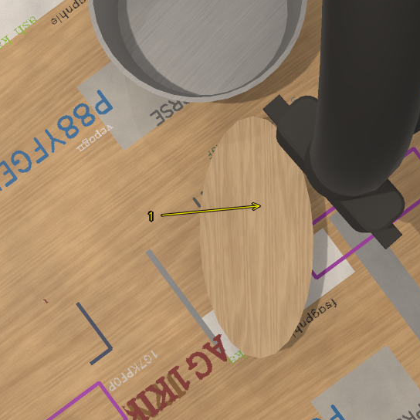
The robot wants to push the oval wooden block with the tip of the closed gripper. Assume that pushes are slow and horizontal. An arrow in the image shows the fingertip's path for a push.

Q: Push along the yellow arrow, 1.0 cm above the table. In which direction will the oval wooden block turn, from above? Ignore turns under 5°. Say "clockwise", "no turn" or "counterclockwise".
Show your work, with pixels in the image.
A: The push goes from [161, 215] to [259, 205].
In the image, it goes mostly right.
The center of mass is at [256, 237].
The push's line passes above the center of mass.
Pushing right, above the center of mass, turns it clockwise.
Answer: clockwise
